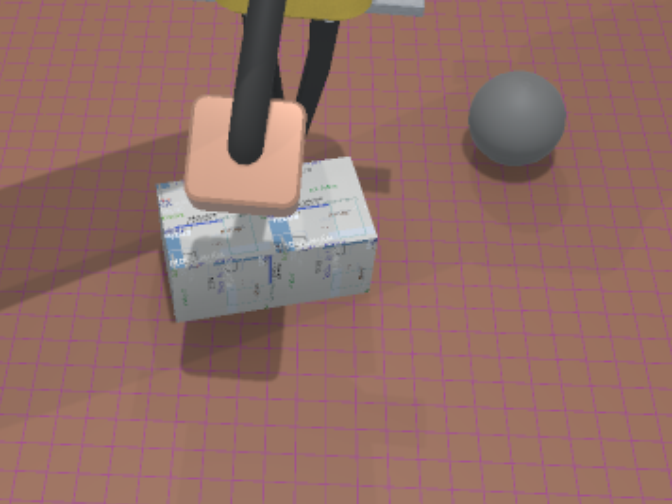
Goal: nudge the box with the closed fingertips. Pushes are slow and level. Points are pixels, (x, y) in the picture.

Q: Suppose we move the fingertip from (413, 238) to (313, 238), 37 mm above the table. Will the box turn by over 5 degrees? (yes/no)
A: yes
